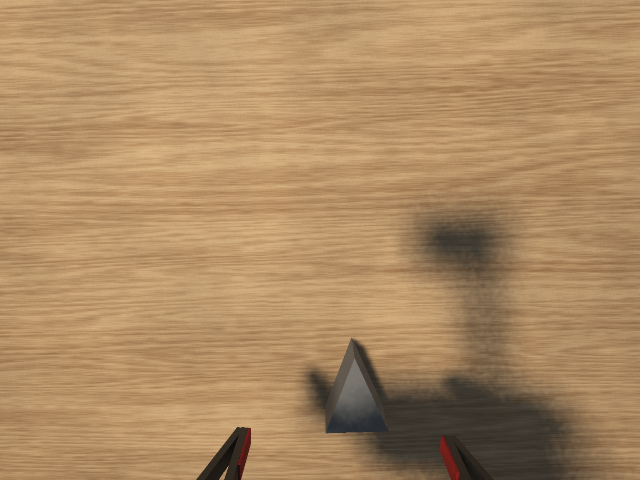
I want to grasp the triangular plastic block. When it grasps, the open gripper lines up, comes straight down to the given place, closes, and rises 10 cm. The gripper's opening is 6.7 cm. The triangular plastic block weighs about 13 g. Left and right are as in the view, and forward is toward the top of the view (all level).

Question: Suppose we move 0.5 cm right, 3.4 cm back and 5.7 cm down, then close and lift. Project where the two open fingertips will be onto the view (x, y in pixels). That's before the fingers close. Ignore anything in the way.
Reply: (283, 420) and (414, 425)

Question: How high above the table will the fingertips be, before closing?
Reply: 1.6 cm

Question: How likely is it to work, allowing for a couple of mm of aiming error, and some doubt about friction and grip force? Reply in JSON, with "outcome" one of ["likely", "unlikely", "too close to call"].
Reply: {"outcome": "too close to call"}

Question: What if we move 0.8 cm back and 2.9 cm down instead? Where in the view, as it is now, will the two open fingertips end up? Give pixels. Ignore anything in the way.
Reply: (264, 407) and (420, 413)

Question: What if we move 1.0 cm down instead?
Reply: (255, 418) and (433, 425)

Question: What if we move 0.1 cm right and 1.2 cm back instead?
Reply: (256, 464) and (442, 471)

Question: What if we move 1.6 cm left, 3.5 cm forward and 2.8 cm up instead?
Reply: (170, 388) and (417, 398)
